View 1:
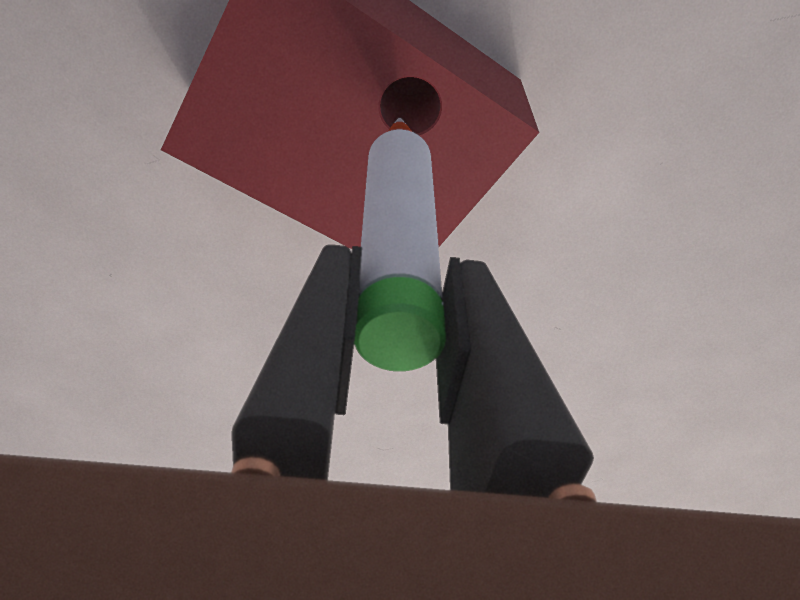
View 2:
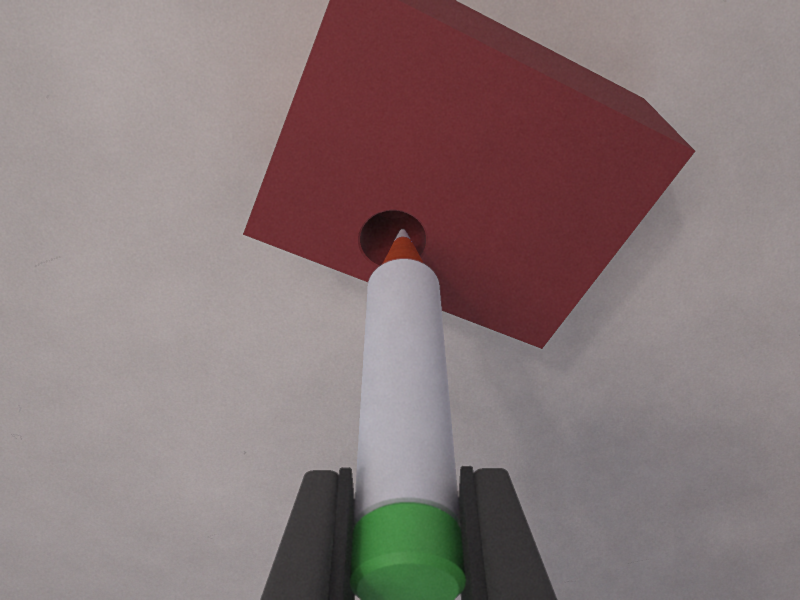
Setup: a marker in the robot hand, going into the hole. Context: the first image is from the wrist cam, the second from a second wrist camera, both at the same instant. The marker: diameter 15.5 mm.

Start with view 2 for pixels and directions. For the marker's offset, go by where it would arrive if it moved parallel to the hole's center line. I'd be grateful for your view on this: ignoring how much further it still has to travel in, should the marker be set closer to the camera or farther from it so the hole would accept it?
farther
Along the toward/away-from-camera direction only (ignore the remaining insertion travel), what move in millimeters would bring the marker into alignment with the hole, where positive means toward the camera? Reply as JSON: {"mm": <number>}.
{"mm": -4}
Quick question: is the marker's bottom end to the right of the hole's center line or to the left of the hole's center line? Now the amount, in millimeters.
right, 2 mm
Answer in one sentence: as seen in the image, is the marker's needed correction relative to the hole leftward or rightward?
Its needed correction is leftward.
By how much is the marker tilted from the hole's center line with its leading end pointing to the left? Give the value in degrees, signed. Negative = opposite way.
0
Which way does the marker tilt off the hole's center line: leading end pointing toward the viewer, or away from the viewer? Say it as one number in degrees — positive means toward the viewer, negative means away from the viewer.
2
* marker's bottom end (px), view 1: (399, 120)
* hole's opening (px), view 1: (410, 107)
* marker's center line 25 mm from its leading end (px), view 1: (399, 162)
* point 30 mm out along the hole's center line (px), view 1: (411, 161)
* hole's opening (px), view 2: (393, 241)
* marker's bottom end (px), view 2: (402, 232)
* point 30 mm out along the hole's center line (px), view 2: (391, 312)
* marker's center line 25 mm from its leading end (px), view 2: (403, 293)
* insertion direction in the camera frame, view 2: [0.00, -0.58, 0.81]
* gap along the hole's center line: 2 mm
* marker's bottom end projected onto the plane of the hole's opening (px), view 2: (402, 228)
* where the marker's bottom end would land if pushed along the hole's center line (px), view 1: (399, 118)
